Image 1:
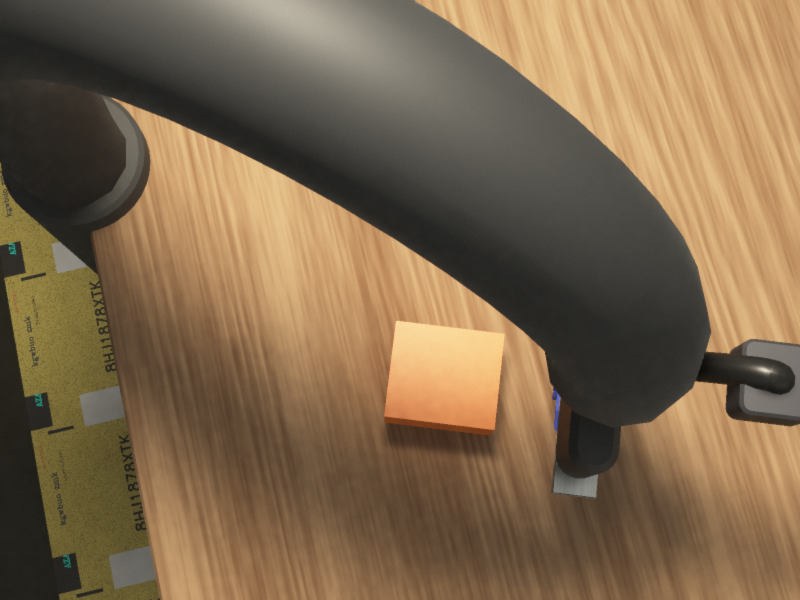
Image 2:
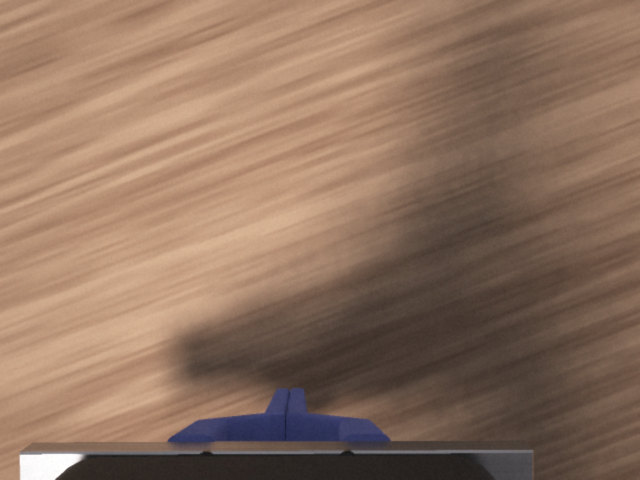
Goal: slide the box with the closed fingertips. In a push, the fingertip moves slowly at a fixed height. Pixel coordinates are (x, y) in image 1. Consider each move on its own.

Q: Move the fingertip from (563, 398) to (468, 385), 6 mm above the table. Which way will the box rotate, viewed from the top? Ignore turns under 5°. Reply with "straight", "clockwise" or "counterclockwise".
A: straight

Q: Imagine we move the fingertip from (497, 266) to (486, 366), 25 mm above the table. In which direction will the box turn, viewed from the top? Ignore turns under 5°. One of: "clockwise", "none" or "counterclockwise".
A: clockwise

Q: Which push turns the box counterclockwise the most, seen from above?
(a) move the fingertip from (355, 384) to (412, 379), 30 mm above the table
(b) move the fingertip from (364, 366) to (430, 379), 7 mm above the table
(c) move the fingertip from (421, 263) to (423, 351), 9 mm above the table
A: (c)
